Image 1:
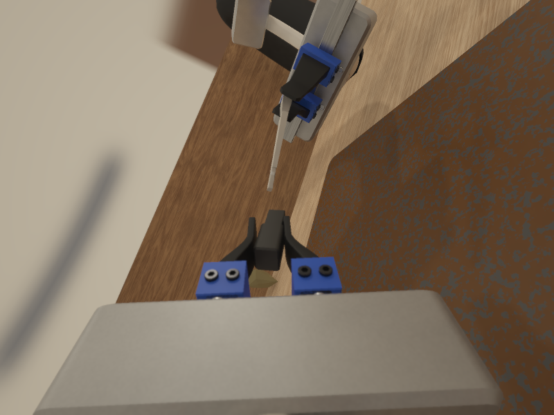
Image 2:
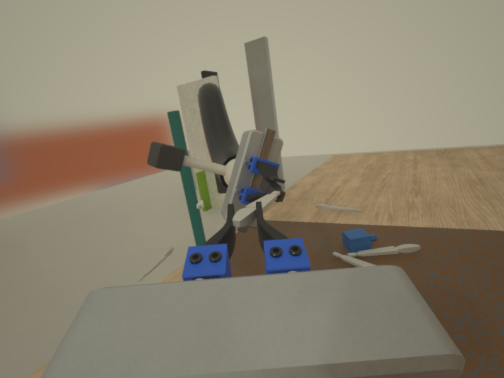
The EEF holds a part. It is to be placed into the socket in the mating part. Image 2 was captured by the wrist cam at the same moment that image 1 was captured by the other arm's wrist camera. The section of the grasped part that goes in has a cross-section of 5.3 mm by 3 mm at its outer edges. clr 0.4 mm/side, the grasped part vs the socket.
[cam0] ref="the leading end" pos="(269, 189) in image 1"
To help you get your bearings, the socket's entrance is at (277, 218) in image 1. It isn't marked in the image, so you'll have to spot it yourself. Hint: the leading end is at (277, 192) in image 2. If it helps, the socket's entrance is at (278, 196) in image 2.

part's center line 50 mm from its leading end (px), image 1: (282, 124)
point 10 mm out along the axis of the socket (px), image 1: (279, 208)
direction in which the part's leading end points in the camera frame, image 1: [-0.16, 0.92, -0.37]
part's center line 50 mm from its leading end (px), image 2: (257, 207)
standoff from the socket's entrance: 15.9 mm
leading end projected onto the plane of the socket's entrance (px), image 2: (271, 186)
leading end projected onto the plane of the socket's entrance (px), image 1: (264, 203)

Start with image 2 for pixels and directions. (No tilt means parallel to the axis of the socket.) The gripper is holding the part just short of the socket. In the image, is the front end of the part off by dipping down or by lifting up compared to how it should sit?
down

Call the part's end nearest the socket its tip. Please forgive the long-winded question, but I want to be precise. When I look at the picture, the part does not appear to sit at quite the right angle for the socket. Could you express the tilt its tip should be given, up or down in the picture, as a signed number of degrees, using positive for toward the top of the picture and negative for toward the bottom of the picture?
+7.5°

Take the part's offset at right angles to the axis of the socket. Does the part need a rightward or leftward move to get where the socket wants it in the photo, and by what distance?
Rightward, 7.1 mm

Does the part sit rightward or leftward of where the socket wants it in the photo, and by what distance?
Leftward, 7.1 mm

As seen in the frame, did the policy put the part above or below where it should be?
Above

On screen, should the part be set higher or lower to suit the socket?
lower

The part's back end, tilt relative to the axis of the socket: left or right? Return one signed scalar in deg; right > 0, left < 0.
-33.7

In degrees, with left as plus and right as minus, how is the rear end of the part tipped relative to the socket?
+33.7°

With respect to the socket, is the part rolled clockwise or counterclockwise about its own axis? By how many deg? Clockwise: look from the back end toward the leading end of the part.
Unclear from this view: probably between 1.0° counterclockwise and 33.0° counterclockwise. I'd look again from closer, or from another side.

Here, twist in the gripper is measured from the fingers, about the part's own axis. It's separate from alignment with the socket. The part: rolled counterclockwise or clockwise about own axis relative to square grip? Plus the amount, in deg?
Hard to tell from this view: somewhere between 22.0° clockwise and 10.0° counterclockwise. I'd look again from closer, or from another side.
